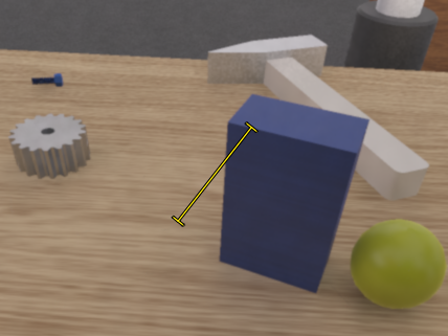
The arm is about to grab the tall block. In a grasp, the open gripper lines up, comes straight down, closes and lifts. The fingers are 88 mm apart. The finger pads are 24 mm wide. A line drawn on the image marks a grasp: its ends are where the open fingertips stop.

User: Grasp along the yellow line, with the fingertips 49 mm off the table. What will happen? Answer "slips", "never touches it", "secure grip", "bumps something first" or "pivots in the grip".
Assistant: secure grip
